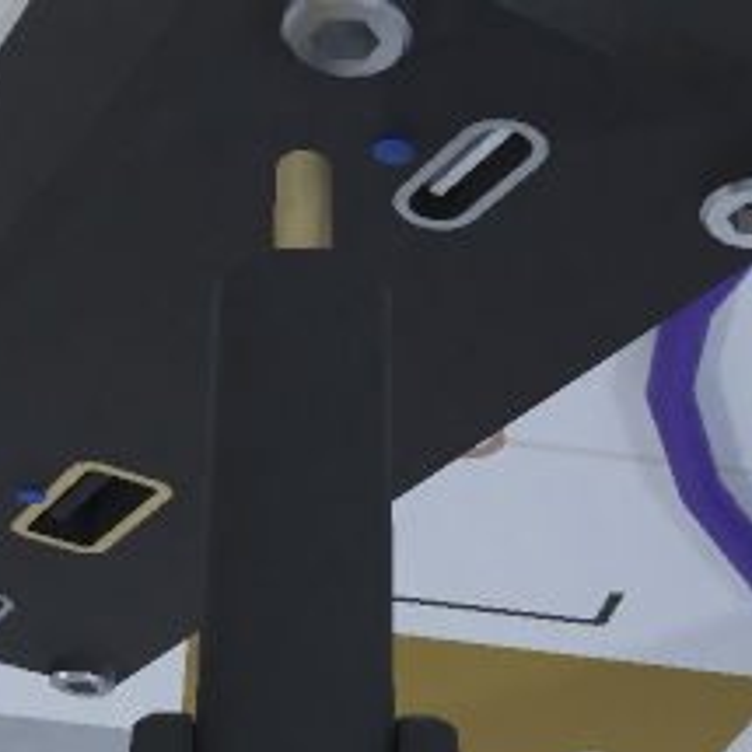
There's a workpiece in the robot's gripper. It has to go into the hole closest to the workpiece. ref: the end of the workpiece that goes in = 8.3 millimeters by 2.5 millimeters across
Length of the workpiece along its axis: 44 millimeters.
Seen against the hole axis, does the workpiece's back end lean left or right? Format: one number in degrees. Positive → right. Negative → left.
4.5

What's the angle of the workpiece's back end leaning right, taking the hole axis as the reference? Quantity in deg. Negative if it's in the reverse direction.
4.5

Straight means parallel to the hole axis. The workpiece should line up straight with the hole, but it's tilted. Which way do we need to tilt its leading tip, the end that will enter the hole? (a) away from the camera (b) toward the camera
b

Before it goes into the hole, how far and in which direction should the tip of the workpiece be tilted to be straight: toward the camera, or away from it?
11.5° toward the camera

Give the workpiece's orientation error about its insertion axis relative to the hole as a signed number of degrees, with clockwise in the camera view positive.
-28.2°

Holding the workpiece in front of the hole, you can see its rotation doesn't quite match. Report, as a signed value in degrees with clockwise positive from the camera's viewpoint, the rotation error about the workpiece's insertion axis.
-28.2 degrees

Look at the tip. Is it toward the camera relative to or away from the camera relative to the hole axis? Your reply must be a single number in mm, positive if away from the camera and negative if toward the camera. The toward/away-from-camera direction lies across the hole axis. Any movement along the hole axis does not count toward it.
-4.1

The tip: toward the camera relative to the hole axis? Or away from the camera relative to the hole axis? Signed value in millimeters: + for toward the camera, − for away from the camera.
4.1
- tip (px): [302, 212]
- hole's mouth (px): [468, 175]
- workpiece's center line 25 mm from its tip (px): [295, 663]
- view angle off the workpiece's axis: 45.7°
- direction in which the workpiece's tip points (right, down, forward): [0.01, -0.88, 0.47]
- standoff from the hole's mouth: 5.6 mm
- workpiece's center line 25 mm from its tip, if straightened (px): [248, 712]
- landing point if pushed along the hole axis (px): [314, 111]
